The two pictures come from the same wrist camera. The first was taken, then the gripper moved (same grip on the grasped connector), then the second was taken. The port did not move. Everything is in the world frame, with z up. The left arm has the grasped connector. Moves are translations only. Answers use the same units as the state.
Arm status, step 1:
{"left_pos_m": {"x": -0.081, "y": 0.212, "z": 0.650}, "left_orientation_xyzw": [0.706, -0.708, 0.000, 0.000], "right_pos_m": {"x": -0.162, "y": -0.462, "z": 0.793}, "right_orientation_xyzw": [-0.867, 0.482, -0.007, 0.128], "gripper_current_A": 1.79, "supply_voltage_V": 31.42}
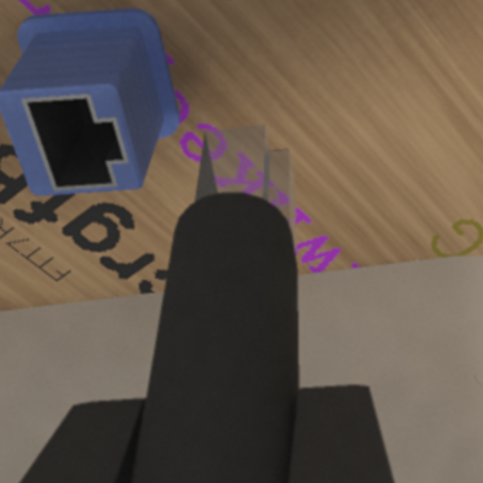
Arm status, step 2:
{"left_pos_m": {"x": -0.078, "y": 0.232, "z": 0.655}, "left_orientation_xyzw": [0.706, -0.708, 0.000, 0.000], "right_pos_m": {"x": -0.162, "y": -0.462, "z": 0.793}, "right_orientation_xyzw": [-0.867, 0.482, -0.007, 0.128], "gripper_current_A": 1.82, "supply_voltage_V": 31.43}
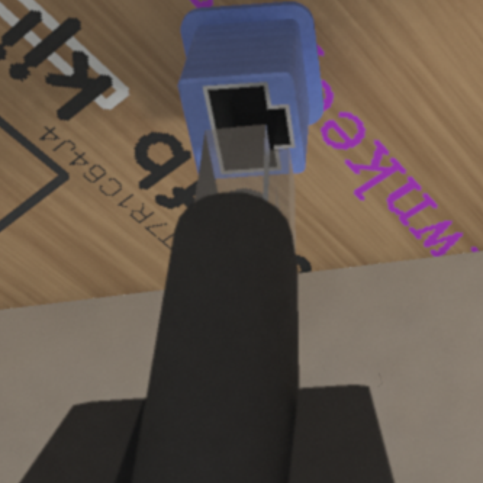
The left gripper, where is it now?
{"x": -0.078, "y": 0.232, "z": 0.655}

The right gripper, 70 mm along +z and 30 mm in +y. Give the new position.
{"x": -0.162, "y": -0.432, "z": 0.863}
